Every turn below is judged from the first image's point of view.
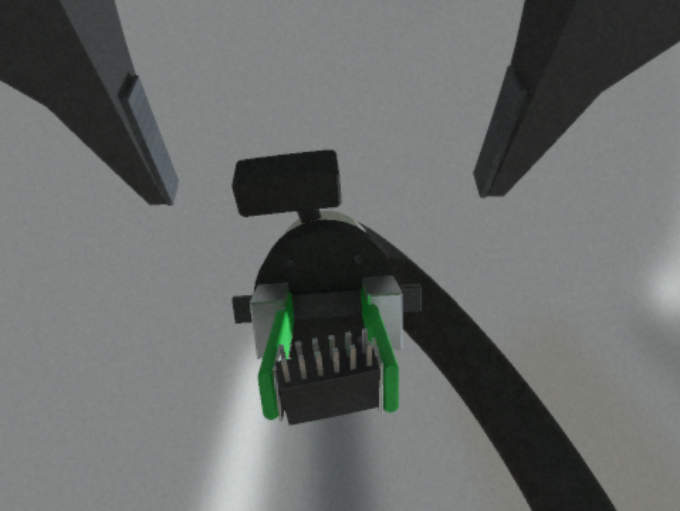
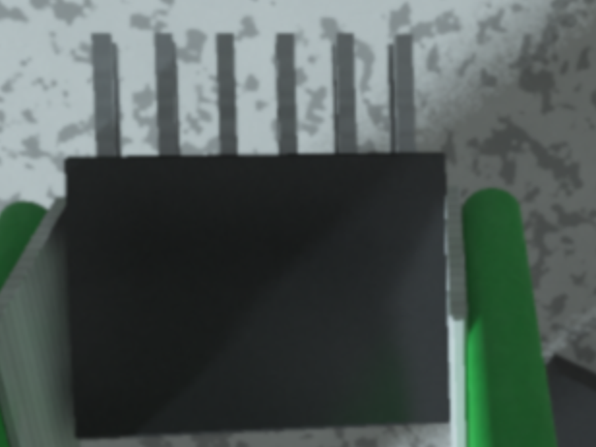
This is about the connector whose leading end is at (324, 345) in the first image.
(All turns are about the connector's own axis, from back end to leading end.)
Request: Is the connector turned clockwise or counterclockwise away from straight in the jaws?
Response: counterclockwise
